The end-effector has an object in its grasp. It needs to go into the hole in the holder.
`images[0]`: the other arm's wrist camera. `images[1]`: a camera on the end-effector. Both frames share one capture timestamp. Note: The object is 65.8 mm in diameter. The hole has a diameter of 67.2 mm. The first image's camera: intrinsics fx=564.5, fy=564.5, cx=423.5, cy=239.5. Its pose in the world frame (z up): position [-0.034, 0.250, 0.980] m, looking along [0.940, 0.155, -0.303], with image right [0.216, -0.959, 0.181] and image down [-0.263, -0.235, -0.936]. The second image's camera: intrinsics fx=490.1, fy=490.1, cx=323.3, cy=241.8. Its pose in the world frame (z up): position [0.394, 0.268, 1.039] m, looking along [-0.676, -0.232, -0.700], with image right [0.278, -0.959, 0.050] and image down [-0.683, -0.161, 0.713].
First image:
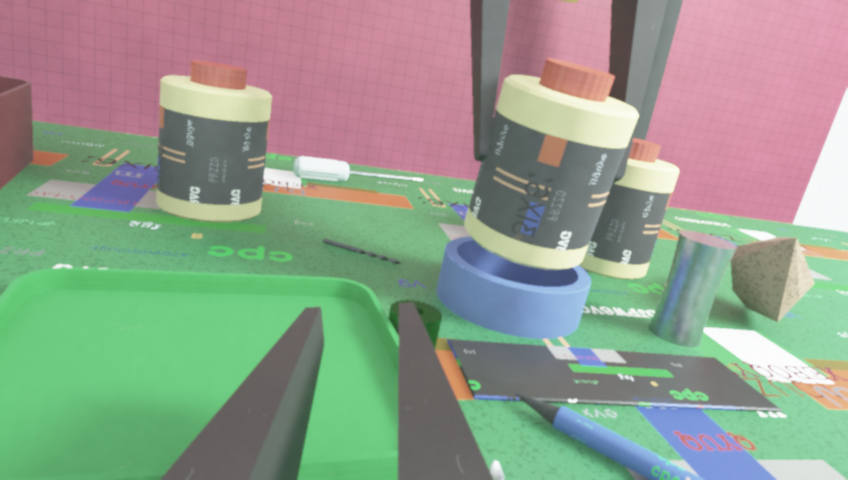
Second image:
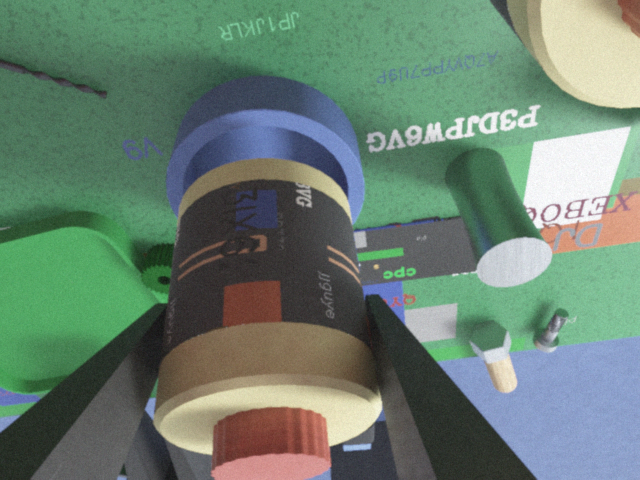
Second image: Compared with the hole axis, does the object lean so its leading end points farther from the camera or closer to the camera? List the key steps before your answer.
Leading end at (266, 217)
50 mm back along its center line: (268, 331)
If it were straight, that would be at (260, 322)
The difference has a component of 9.6 px farther from the camera
At about 1.78 px/mm, that's 9.6 / 1.78 = 5.4 mm
Its back end leans asin(5.4 / 50) = 6° that way, so its leading end points closer to the camera
Final answer: Closer

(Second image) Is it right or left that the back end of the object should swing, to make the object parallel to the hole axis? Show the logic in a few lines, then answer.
Leading end at (266, 217)
50 mm back along its center line: (268, 331)
If it were straight, that would be at (260, 322)
The difference has a component of 8.2 px right
At about 3.09 px/mm, that's 8.2 / 3.09 = 2.7 mm
Its back end leans asin(2.7 / 50) = 3° that way, so its leading end points left
Final answer: Left
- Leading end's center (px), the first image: (522, 241)
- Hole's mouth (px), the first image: (517, 261)
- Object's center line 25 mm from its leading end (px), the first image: (536, 198)
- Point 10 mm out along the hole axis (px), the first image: (521, 244)
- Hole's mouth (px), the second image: (267, 197)
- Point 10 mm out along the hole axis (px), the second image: (266, 213)
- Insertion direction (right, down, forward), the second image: [-0.05, -0.71, 0.70]
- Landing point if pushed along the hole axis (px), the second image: (267, 197)
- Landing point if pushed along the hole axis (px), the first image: (517, 261)

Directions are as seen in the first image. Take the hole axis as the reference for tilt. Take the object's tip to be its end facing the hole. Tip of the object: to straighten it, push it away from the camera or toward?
Toward

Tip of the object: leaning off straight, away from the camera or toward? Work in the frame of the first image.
Away

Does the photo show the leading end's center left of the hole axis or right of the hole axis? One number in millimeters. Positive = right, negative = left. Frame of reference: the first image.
0.0
